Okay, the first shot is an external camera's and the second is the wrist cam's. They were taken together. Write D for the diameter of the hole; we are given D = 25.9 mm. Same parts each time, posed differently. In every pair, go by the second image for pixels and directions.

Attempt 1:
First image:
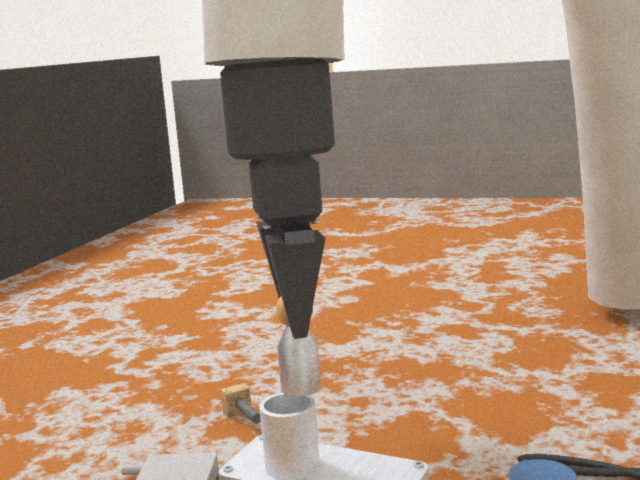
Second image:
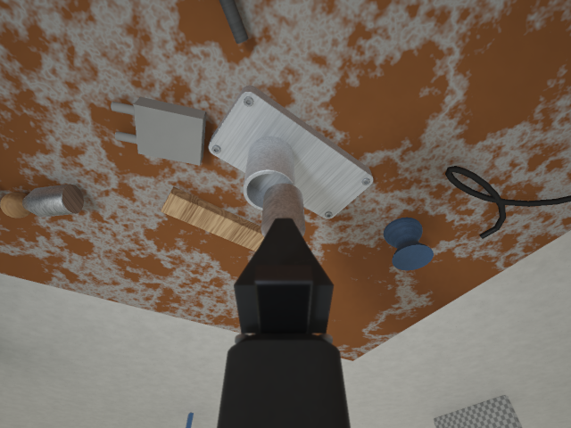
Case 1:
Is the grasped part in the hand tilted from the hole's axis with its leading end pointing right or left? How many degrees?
0°

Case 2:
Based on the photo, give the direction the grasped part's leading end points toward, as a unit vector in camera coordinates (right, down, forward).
[0.00, -0.64, 0.77]

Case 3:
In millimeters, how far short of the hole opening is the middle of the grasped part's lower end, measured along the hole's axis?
7.0 mm

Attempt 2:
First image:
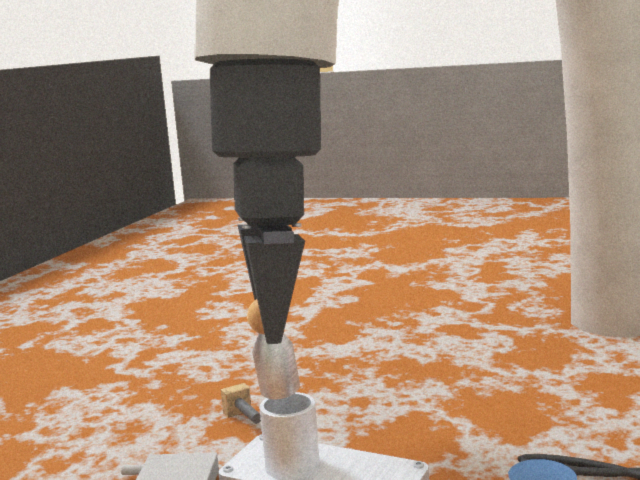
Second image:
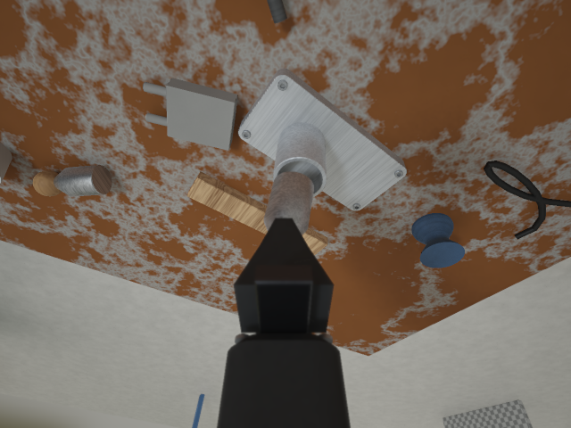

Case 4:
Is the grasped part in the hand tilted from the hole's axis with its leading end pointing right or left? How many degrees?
right, 6°

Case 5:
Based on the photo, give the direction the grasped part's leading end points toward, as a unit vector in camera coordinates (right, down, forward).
[0.17, -0.79, 0.59]

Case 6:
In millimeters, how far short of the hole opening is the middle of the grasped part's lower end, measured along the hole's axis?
8.3 mm

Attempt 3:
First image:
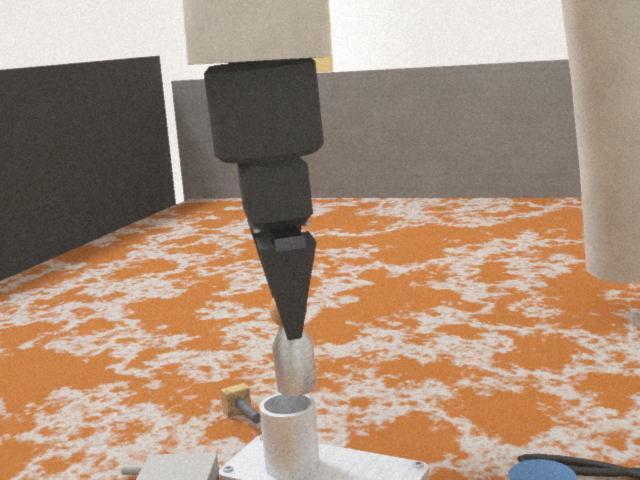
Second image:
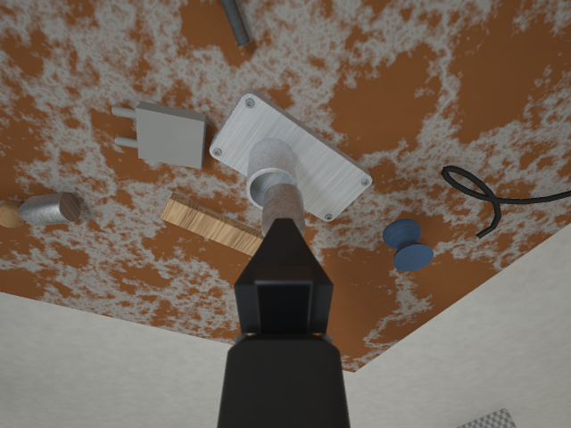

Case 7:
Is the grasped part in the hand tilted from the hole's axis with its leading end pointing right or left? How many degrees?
right, 2°

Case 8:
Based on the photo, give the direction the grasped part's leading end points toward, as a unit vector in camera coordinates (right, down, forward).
[0.00, -0.64, 0.77]

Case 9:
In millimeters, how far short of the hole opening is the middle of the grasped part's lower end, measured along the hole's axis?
8.4 mm

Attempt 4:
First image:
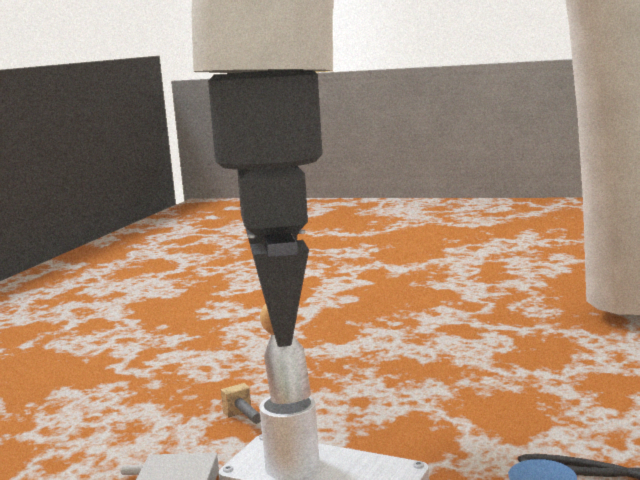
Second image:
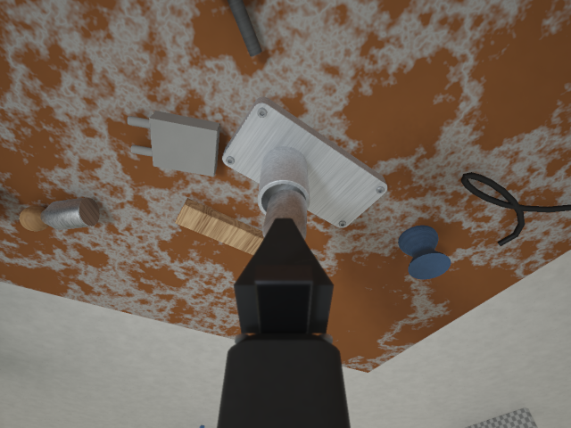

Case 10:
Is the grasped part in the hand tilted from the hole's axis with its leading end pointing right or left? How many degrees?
right, 4°

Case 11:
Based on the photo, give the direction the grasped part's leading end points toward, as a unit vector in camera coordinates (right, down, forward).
[0.07, -0.56, 0.83]

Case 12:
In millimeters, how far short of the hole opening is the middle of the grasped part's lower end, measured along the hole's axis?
3.3 mm

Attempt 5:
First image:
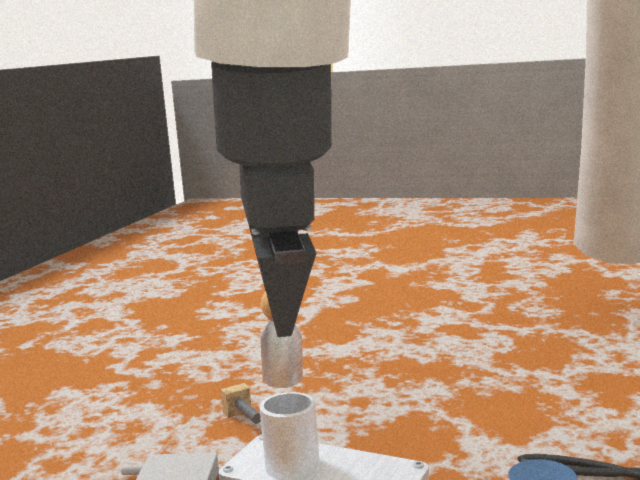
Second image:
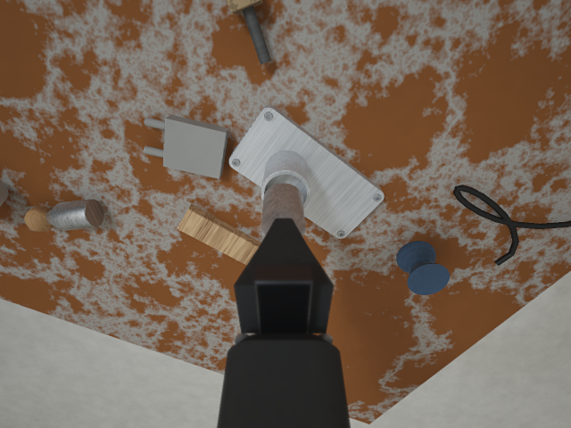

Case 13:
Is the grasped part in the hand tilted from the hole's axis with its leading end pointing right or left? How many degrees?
left, 2°

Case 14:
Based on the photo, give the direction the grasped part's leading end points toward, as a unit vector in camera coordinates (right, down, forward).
[0.00, -0.64, 0.77]

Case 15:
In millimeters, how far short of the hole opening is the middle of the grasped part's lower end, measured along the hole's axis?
14.0 mm

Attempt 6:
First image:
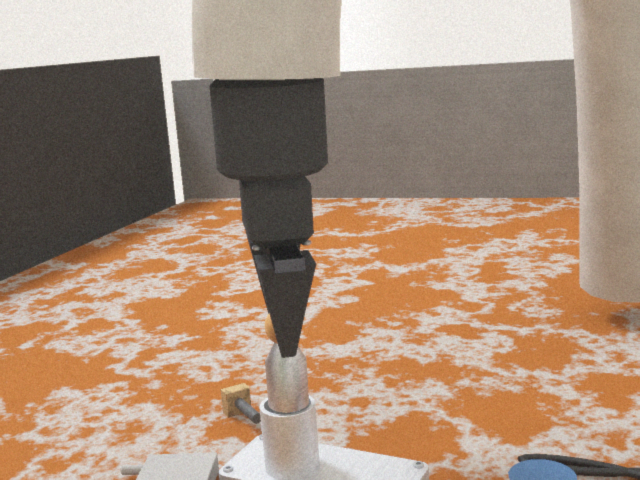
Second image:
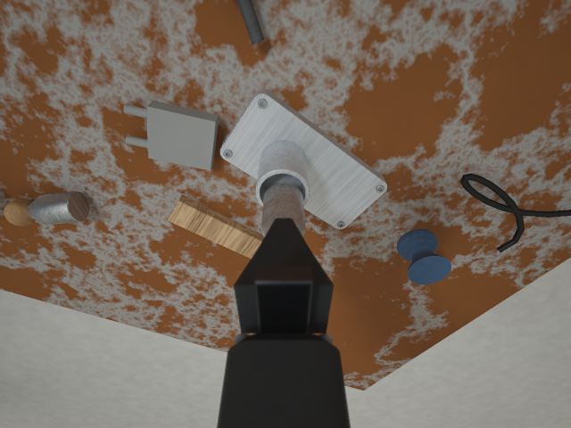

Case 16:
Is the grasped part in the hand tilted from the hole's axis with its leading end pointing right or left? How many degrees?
left, 1°

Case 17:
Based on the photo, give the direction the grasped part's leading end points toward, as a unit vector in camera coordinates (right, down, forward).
[0.00, -0.64, 0.77]

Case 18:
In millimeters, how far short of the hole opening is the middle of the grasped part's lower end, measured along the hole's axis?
1.3 mm
